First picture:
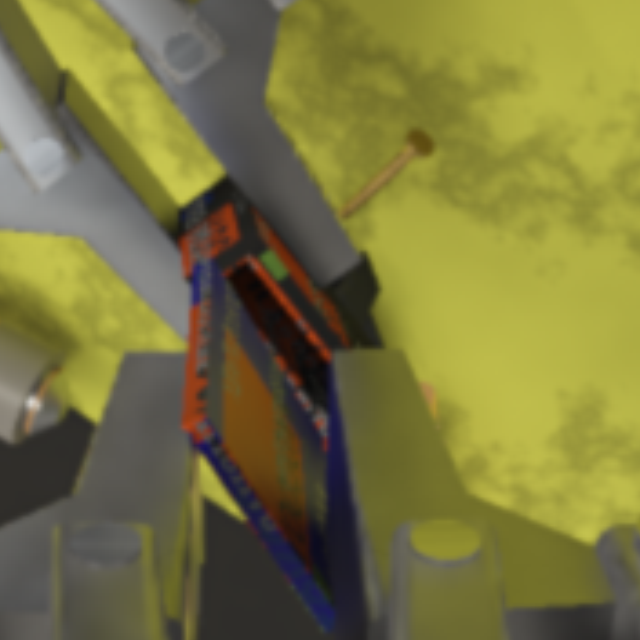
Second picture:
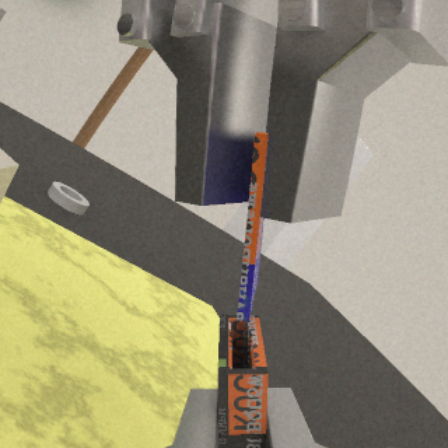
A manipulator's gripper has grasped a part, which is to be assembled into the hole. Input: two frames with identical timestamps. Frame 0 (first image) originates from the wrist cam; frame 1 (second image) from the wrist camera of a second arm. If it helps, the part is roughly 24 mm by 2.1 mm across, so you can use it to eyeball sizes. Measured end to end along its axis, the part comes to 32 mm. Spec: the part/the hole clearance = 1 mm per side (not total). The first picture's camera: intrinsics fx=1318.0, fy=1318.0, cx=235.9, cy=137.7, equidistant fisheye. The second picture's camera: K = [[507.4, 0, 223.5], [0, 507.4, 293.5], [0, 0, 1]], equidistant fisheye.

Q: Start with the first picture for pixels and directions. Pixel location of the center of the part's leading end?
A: (260, 353)
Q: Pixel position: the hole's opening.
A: (301, 357)
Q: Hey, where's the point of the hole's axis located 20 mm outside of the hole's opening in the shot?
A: (325, 435)
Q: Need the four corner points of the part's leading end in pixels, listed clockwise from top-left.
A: (193, 264), (211, 255), (324, 436), (307, 444)
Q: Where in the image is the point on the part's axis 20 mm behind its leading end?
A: (265, 455)
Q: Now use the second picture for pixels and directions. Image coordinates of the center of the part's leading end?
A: (248, 300)
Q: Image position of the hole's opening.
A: (240, 340)
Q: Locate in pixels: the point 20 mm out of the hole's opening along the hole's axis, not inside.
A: (240, 251)
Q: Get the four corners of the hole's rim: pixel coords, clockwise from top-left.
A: (231, 319), (247, 318), (252, 367), (232, 367)
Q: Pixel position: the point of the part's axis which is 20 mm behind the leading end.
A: (258, 198)
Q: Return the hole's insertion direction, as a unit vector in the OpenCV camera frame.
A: [0.01, 0.95, 0.32]
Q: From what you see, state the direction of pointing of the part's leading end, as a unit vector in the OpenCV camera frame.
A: [-0.09, 0.95, 0.30]
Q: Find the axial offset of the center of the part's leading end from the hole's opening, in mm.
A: 12.1
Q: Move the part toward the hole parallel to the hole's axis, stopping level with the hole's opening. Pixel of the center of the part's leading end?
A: (247, 356)
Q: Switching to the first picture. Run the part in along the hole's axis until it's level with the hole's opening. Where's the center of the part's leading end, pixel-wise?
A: (251, 311)
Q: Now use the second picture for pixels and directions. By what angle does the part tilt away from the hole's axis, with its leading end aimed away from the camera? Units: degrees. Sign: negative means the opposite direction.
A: -1
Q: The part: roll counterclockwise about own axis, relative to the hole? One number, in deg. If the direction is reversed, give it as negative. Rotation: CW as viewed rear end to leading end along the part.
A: -7
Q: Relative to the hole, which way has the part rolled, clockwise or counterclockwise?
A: Clockwise
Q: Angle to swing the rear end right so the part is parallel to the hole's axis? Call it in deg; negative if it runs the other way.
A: -6
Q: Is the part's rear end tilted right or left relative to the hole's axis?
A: Right
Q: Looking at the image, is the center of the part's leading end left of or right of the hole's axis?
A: Right
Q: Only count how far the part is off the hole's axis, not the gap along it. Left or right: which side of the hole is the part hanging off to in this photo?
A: right
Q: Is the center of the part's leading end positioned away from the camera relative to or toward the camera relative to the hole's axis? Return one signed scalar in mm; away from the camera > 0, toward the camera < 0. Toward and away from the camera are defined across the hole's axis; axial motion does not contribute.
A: -8.0
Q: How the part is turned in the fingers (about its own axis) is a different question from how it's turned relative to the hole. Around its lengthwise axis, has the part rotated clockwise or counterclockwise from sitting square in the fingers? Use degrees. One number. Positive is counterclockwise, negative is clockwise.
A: 29
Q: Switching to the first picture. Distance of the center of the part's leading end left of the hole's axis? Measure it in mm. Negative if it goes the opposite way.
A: 4.2
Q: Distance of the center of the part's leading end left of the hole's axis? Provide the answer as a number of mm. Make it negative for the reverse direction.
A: 4.2
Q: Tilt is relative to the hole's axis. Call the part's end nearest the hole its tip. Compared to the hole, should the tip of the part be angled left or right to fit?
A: Left.
